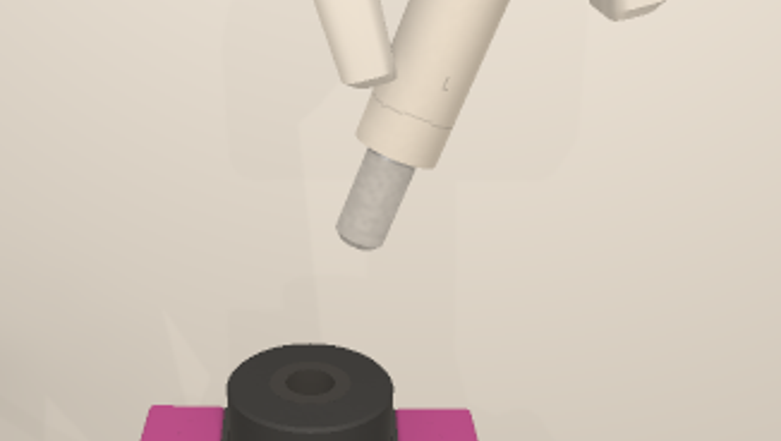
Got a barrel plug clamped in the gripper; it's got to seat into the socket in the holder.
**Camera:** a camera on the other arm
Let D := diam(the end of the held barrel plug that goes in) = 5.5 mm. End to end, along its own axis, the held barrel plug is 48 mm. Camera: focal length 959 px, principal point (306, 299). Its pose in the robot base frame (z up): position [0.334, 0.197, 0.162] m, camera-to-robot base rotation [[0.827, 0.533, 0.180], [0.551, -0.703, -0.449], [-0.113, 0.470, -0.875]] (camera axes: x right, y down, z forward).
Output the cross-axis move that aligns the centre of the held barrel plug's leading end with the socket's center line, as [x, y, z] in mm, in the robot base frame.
[-4.1, -2.7, -0.8]
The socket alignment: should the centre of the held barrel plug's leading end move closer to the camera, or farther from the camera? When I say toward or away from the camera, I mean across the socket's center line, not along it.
farther
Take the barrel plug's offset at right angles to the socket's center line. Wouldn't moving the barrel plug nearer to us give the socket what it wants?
No
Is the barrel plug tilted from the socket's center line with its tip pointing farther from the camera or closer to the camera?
closer
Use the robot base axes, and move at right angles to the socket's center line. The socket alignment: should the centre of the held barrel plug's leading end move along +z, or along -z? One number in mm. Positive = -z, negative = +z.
0.8
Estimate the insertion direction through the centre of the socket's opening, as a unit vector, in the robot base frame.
[0.55, -0.83, 0.03]
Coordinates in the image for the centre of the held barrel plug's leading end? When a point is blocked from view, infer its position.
(356, 242)
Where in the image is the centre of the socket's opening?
(310, 382)
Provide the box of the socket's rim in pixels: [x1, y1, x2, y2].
[285, 369, 334, 395]
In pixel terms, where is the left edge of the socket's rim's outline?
(285, 381)
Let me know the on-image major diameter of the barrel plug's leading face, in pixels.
35 px
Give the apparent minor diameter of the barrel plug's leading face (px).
11 px
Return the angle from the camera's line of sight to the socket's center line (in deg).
58.4 deg
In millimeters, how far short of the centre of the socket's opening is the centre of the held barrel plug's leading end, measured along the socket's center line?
18.7 mm
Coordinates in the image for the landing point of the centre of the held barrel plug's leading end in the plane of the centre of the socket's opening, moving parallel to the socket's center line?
(351, 388)
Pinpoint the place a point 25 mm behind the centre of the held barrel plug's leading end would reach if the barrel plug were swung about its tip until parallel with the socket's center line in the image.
(364, 4)
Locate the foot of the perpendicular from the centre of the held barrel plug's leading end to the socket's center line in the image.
(311, 236)
